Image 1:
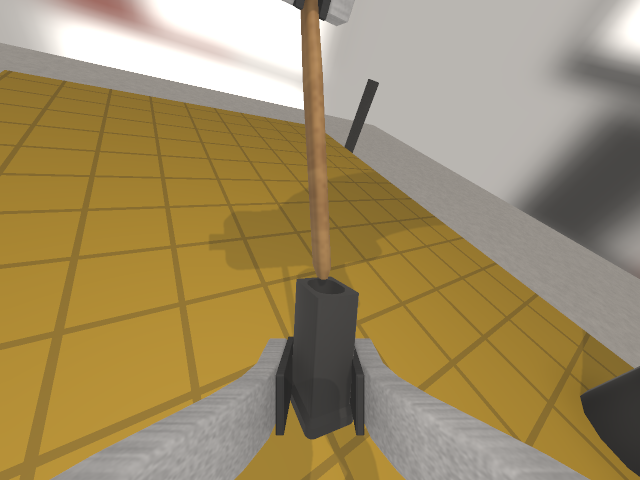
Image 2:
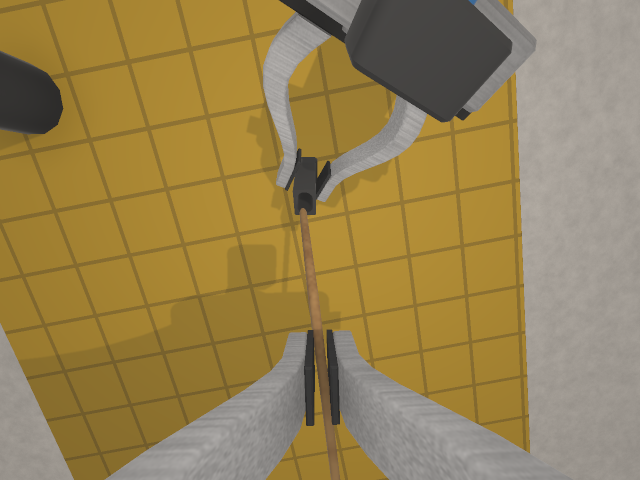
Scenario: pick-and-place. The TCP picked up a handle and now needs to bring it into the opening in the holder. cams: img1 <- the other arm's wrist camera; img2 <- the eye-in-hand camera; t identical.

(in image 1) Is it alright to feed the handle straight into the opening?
No. Swing the handle's rear end 6° right, pivoting on its leading end. Twist it 2° counterclockwise, as seen from its rear end. Move the handle 0.57 cm closer to the camera. Then slide it straight in.
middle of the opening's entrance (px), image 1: (325, 285)
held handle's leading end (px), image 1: (322, 277)
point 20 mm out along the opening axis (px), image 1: (329, 222)
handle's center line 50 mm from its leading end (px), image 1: (314, 120)
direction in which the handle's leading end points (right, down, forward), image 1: [0.05, 0.99, 0.15]
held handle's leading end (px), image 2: (302, 211)
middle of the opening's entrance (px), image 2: (304, 202)
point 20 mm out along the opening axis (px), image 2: (303, 223)
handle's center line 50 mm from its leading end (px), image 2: (310, 277)
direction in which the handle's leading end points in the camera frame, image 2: [-0.13, -0.70, 0.70]
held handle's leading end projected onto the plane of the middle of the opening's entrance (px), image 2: (302, 210)
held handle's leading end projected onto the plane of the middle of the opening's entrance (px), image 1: (322, 280)
